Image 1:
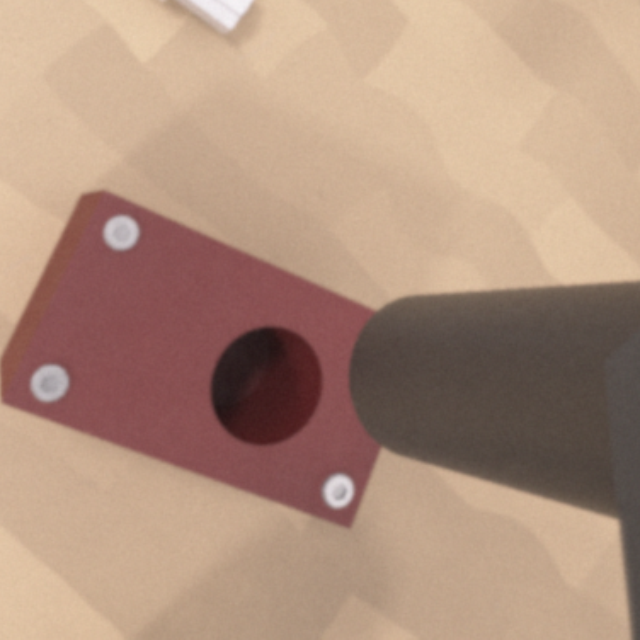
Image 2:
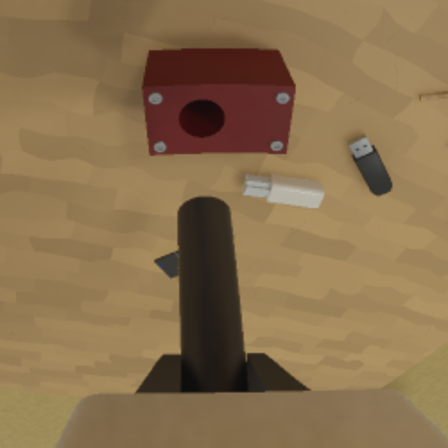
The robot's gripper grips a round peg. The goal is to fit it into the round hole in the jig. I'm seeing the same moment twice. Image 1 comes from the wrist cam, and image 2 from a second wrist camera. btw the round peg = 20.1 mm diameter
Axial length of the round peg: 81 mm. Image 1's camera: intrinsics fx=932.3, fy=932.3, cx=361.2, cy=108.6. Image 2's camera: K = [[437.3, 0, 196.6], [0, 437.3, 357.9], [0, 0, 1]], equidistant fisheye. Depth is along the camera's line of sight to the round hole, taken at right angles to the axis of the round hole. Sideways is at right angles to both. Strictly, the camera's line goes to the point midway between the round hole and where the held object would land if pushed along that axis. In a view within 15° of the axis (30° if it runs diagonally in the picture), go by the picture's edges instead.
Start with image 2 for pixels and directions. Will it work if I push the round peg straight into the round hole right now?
No. Swing the round peg's tail end 7° towards the camera, pivoting on its tip. Shift the round peg 1.3 mm right and 10.9 mm towards the camera. Then slide it straight in.
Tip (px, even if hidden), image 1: (414, 374)
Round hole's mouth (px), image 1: (267, 385)
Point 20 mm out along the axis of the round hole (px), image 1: (302, 407)
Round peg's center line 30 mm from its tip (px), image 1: (547, 388)
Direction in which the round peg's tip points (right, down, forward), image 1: [-0.39, 0.21, 0.90]
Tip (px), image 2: (203, 210)
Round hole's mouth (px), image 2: (201, 118)
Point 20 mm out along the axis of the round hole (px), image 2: (203, 142)
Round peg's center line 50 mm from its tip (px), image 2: (211, 328)
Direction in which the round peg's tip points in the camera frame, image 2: [-0.04, -0.93, 0.37]
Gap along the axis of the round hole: 50.5 mm
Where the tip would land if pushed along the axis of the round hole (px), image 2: (200, 138)
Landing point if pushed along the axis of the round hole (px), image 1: (296, 328)
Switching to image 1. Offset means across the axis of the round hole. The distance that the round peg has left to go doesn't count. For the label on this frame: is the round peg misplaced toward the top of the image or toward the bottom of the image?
Top
